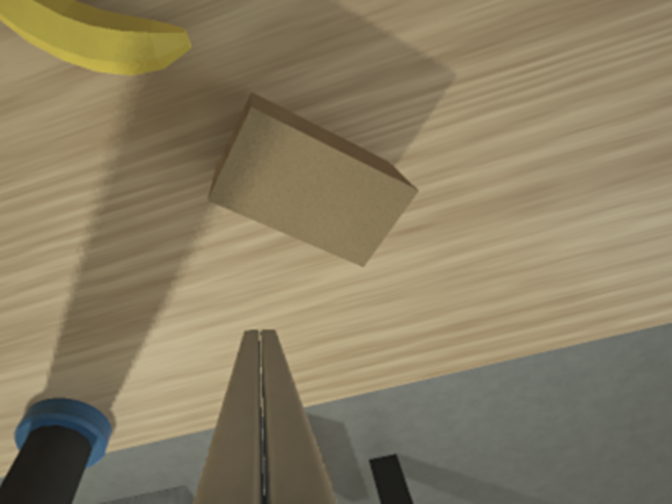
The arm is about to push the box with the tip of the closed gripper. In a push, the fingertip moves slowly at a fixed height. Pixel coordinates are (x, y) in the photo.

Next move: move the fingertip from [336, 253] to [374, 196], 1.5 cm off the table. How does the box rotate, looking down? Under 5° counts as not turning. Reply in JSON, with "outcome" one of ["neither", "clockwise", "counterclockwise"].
{"outcome": "counterclockwise"}
